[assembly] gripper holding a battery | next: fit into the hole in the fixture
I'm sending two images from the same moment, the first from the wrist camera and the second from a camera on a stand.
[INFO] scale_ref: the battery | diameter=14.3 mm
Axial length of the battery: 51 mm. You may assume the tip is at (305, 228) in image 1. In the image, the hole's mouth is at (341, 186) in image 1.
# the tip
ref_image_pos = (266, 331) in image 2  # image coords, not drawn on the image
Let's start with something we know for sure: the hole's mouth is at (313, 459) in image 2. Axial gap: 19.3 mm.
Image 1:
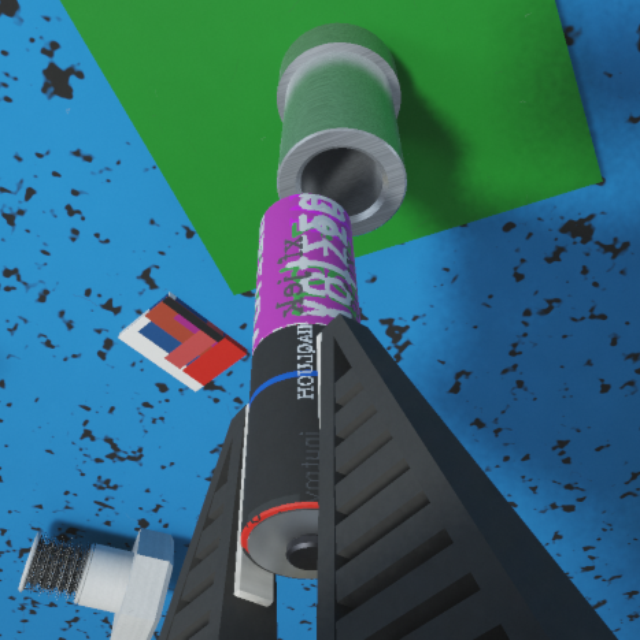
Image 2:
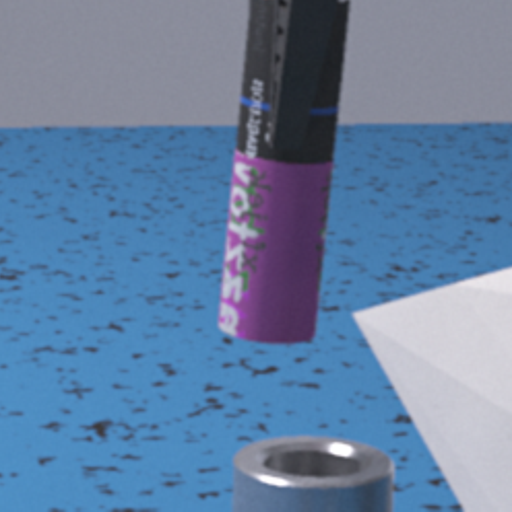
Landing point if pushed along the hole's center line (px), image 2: (263, 459)
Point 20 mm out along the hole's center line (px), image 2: (317, 326)
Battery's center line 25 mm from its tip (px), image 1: (307, 352)
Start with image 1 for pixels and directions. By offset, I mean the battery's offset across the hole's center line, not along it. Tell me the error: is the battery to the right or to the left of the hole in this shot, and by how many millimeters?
To the left, 6.0 millimeters
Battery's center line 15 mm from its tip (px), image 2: (276, 231)
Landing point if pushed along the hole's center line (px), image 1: (308, 165)
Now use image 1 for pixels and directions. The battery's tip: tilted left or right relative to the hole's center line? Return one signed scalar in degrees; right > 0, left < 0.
-1.9
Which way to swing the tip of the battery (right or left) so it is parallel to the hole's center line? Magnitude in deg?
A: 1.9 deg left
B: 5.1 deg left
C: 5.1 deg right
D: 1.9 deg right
D
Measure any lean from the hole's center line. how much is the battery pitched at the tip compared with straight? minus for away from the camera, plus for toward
+4.0°
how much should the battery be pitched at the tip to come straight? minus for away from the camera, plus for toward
-4.0°
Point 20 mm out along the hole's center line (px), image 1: (344, 254)
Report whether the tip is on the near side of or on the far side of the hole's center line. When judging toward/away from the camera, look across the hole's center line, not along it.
Near side
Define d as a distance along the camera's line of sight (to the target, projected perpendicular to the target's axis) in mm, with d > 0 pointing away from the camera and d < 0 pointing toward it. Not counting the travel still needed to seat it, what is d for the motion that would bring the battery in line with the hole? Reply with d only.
4.4
